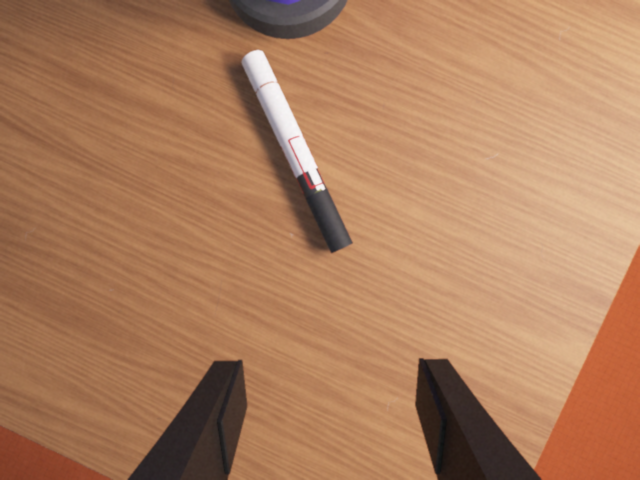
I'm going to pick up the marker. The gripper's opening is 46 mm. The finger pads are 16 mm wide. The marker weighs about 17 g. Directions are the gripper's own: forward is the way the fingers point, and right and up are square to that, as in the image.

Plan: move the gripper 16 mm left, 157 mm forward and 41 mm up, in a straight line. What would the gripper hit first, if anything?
Nothing
